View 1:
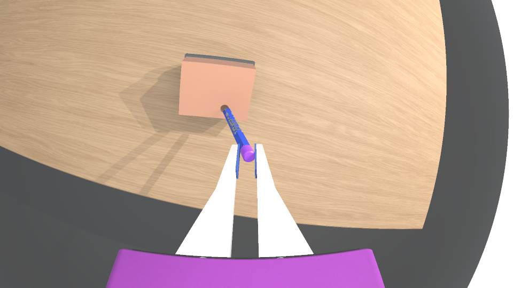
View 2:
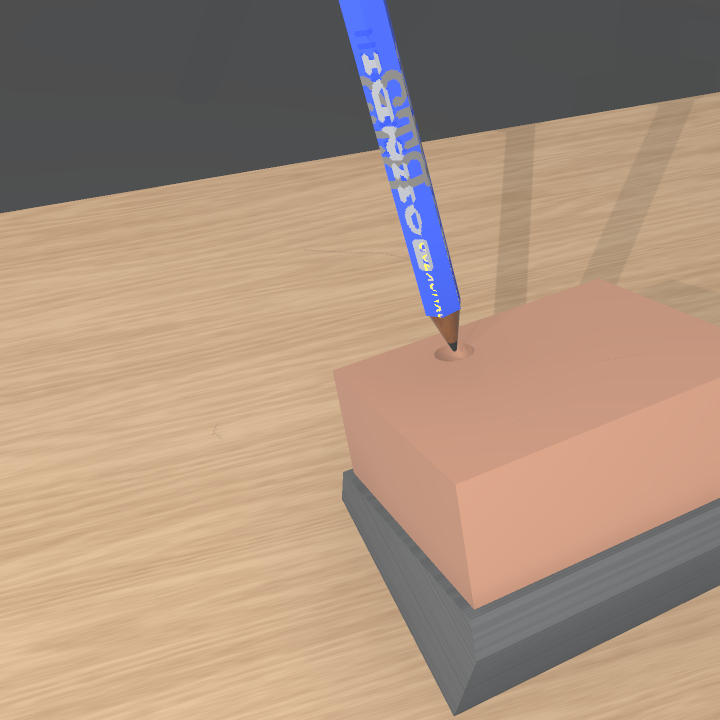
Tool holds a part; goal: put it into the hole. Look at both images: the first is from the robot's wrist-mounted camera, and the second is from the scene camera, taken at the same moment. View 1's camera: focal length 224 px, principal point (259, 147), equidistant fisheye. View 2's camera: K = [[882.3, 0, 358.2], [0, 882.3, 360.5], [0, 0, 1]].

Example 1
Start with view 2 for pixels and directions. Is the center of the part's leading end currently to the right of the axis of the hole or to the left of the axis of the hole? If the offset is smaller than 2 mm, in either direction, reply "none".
none
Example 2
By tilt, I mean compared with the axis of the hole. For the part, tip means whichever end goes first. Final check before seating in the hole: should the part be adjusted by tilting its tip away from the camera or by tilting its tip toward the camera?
It should be adjusted by tilting its tip 7° toward the camera.
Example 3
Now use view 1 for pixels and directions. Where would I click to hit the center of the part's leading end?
(225, 108)
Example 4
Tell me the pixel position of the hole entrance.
(224, 108)
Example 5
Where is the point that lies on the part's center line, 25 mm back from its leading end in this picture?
(228, 115)
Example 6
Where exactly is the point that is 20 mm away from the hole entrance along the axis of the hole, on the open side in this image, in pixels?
(224, 115)
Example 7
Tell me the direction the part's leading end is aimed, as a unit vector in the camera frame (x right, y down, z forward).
[-0.29, -0.48, 0.83]
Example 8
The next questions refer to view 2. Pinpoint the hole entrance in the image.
(454, 352)
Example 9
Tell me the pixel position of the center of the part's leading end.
(454, 350)
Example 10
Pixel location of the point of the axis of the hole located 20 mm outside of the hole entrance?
(444, 283)
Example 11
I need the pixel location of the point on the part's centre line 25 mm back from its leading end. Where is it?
(433, 270)
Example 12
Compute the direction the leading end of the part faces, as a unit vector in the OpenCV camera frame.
[0.27, 0.81, 0.52]
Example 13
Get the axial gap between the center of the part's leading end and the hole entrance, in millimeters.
1
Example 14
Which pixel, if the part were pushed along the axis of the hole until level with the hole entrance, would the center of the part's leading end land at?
(455, 354)
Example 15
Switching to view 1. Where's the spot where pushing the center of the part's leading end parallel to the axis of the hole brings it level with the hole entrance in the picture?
(225, 107)
